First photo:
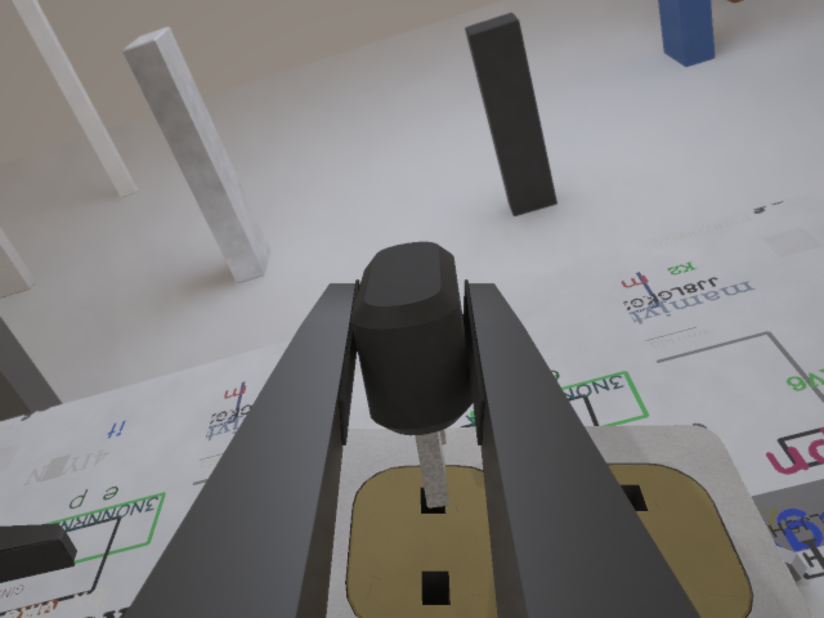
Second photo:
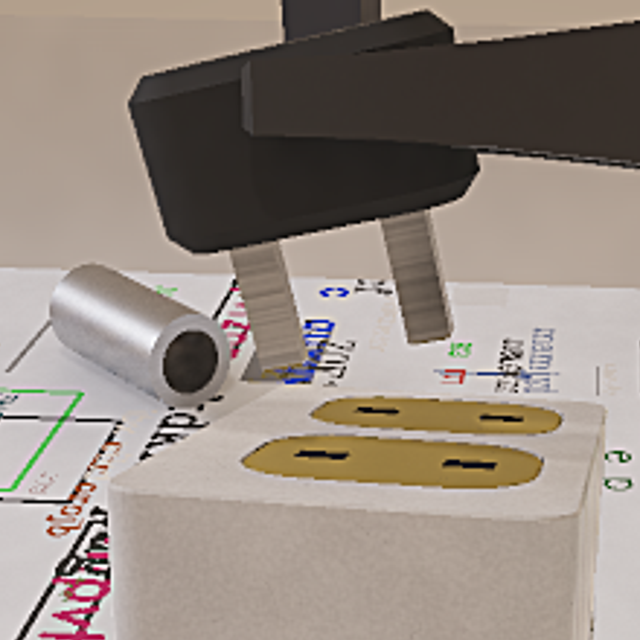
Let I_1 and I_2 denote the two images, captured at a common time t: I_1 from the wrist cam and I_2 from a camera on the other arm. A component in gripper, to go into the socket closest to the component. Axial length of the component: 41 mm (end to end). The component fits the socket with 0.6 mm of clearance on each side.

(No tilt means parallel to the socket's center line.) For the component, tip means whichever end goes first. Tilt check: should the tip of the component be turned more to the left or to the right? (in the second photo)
left
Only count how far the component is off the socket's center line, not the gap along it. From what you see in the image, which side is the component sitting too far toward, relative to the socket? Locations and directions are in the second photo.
The left
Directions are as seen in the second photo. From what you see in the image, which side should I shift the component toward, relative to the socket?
The right
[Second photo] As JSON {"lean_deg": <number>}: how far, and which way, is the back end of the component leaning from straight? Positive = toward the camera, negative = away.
{"lean_deg": 5.7}
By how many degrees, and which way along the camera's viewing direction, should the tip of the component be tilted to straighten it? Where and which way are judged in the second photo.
5.7° toward the camera
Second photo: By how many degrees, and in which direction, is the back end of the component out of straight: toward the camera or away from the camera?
5.7°, toward the camera
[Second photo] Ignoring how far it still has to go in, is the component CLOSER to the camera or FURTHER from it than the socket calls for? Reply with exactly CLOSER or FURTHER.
FURTHER
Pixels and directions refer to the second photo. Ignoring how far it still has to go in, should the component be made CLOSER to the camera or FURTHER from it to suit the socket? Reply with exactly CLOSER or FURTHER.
CLOSER
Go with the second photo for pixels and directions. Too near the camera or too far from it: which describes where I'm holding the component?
Too far from it.
